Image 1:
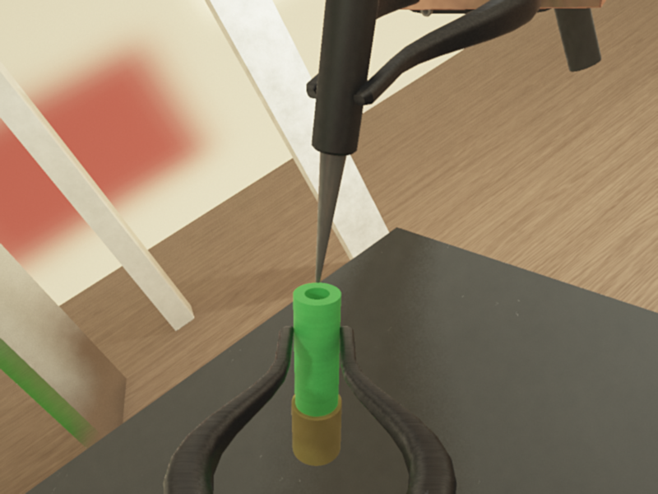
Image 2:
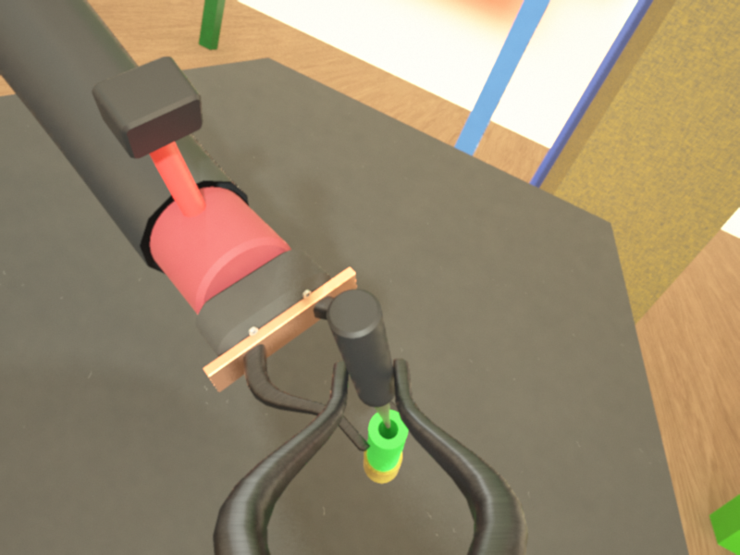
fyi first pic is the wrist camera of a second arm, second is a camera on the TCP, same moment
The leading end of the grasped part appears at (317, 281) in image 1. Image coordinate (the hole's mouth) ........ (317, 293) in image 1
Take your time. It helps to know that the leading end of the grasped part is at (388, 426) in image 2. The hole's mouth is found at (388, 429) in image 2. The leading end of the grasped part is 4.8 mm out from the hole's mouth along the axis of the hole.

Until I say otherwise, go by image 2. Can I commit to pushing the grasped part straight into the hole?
No. Swing the grasped part's tail end 8 degrees right, pivoting on its tip. Then slide it straight in.

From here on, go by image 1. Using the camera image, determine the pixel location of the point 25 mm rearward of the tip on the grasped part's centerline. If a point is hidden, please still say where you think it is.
(325, 217)

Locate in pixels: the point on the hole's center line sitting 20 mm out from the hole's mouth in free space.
(317, 241)

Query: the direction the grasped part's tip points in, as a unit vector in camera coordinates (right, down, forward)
[-0.12, 0.88, 0.45]

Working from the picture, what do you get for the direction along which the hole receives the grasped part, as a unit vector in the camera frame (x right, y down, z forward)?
[-0.01, 0.93, 0.37]

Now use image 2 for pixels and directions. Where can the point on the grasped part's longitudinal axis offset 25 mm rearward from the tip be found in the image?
(382, 408)

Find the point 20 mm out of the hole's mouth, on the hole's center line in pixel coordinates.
(390, 415)

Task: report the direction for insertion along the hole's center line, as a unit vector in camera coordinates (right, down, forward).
[-0.02, 0.54, 0.84]

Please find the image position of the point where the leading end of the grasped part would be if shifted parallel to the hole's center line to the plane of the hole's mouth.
(387, 429)

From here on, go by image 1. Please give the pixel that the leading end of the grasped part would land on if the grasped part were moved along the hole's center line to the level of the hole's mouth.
(317, 293)
